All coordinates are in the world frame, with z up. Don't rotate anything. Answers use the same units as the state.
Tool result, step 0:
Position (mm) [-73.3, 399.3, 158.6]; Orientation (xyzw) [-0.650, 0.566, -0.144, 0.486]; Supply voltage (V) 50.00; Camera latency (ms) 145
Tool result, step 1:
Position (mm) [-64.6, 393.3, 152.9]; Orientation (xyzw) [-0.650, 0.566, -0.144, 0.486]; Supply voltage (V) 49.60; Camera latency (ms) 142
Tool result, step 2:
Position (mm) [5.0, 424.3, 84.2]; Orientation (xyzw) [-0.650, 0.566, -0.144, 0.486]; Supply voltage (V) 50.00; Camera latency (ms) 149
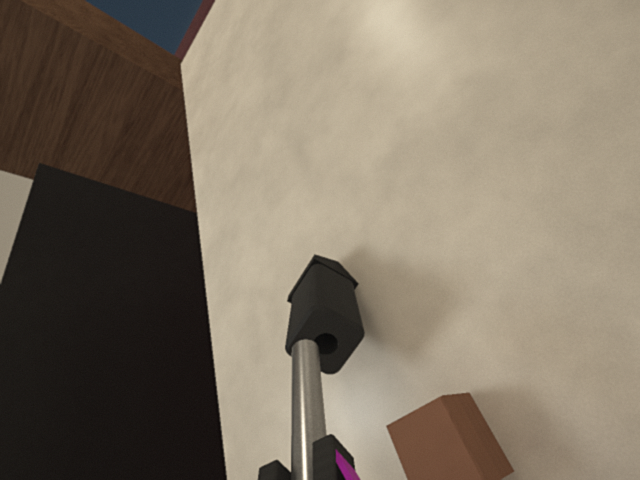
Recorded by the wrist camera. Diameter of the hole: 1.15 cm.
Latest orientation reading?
[-0.650, 0.566, -0.144, 0.486]
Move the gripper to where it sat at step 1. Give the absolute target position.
[-64.6, 393.3, 152.9]
